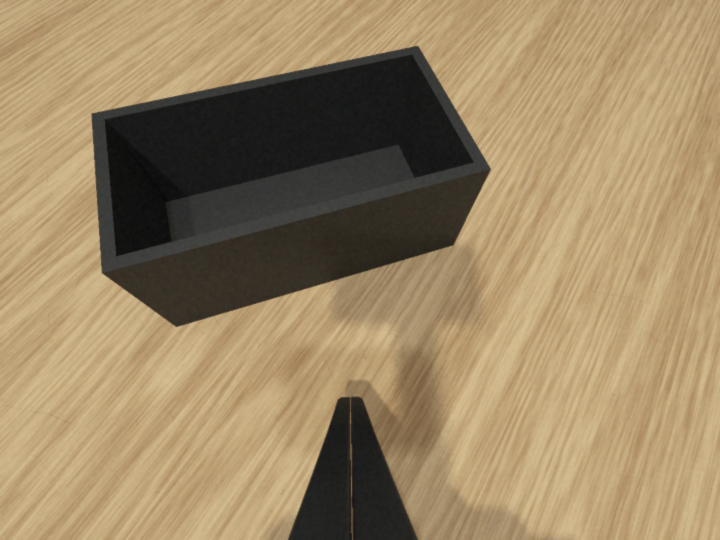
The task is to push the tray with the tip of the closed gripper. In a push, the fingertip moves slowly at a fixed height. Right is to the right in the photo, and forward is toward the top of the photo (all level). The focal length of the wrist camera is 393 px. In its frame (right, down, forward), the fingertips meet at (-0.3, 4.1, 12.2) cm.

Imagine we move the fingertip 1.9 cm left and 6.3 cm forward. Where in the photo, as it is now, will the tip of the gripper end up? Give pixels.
(302, 227)

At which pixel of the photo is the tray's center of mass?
(297, 195)

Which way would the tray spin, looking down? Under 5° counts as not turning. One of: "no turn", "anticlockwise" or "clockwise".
no turn
